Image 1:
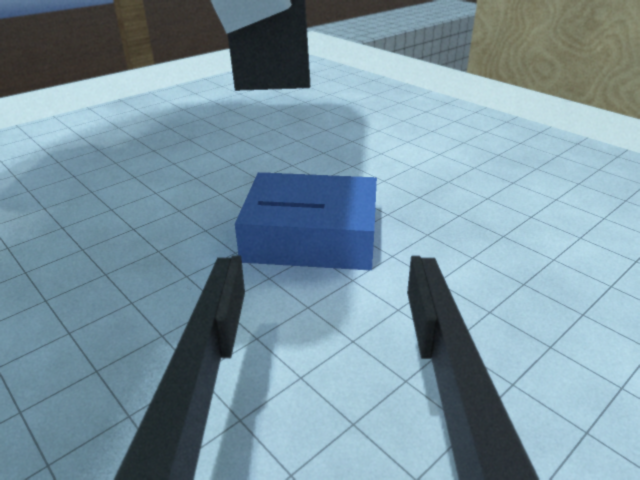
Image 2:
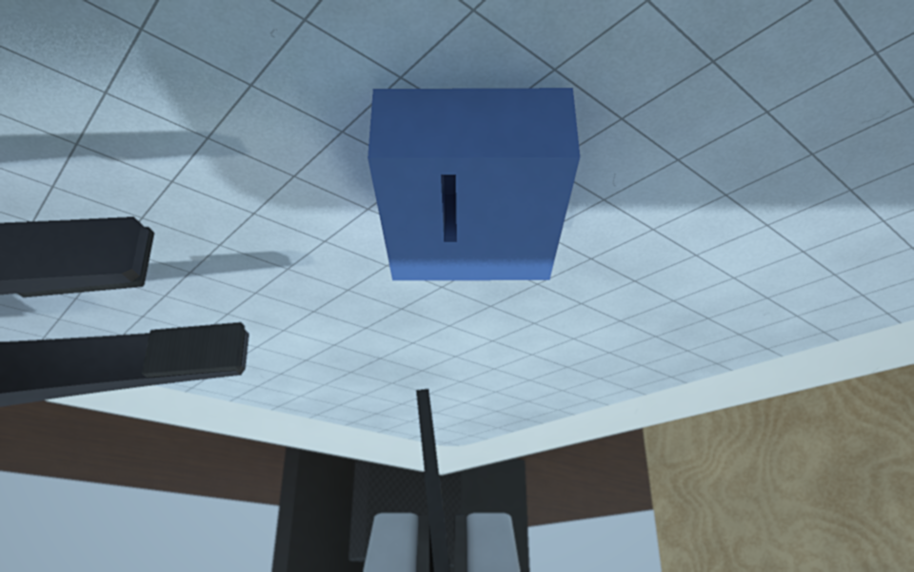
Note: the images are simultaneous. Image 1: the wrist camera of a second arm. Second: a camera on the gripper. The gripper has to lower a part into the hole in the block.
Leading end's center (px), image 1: (272, 89)
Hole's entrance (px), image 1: (290, 204)
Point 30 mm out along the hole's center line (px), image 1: (287, 127)
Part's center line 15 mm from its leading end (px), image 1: (267, 38)
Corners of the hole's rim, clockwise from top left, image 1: (258, 201), (324, 204), (324, 208), (256, 205)
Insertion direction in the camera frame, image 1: [0.01, 0.82, 0.57]
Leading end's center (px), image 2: (426, 415)
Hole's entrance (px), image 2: (449, 210)
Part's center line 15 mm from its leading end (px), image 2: (435, 503)
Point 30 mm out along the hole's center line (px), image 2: (448, 345)
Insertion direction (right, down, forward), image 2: [0.00, -0.89, 0.46]
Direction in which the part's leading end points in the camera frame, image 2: [-0.13, -0.85, 0.51]
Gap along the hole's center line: 44.1 mm
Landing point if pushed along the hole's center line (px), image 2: (430, 201)
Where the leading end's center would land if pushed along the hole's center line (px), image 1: (280, 209)

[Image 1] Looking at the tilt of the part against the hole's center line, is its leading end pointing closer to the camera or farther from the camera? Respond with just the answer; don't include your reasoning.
Closer

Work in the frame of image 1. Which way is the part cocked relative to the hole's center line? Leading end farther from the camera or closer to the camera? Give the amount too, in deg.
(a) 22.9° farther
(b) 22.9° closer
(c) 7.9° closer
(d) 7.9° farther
c

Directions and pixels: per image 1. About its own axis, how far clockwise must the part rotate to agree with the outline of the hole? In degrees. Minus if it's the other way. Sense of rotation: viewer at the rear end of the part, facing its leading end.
0.0

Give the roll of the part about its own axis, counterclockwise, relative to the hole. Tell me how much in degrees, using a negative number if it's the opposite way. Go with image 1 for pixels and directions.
0.0

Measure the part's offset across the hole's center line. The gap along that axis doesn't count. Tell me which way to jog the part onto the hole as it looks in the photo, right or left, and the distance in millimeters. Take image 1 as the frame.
Right, 4.0 millimeters

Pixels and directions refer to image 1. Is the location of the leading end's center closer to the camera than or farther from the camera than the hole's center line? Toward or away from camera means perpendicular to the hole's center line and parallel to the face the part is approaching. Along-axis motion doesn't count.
Closer

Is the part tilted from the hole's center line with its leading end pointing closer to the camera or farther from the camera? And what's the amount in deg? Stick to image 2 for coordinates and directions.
3.8° farther

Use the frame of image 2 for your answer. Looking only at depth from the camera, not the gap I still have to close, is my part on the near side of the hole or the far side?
It's on the near side.

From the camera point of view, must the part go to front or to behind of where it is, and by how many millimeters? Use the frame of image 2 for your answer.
To behind, 3.2 mm
